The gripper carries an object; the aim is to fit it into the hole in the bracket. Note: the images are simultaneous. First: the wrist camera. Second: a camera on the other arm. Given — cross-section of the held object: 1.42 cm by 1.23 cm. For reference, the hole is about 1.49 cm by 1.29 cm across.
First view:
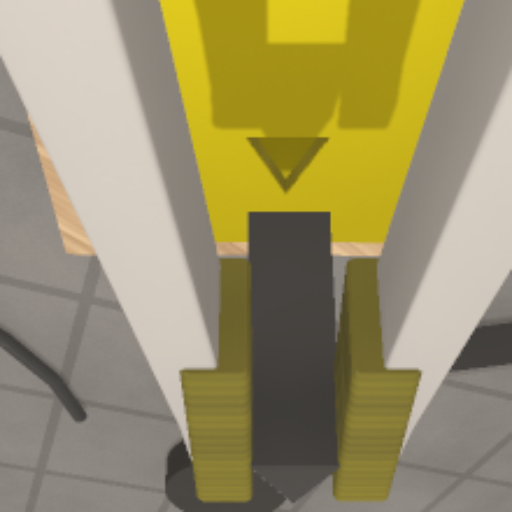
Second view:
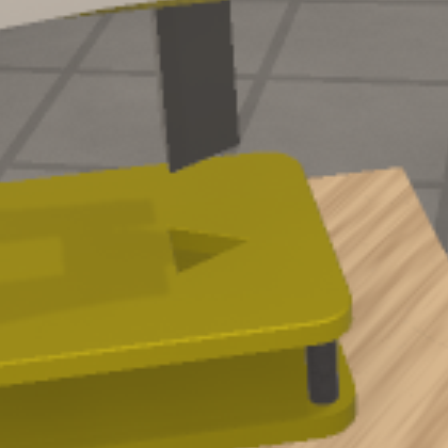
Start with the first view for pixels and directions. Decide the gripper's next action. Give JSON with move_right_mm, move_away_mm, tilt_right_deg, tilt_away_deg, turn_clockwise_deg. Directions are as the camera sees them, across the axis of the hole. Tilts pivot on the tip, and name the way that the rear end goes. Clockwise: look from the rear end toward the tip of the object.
{"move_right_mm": 0.0, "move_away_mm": 0.1, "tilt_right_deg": 0, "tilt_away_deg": 0, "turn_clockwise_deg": 0}
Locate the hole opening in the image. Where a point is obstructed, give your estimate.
(287, 157)
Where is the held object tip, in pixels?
(288, 227)
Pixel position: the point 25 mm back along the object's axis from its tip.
(291, 340)
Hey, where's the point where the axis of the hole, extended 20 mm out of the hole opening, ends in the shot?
(288, 238)
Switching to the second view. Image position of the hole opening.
(198, 246)
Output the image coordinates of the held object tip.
(190, 152)
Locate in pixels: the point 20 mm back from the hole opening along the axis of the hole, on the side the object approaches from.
(190, 139)
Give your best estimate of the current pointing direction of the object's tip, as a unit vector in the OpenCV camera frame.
[0.07, 0.93, 0.35]
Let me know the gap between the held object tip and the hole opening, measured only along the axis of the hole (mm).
17.6
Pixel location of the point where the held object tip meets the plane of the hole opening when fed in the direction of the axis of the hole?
(198, 246)
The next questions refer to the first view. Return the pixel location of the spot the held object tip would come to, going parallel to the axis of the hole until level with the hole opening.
(287, 157)
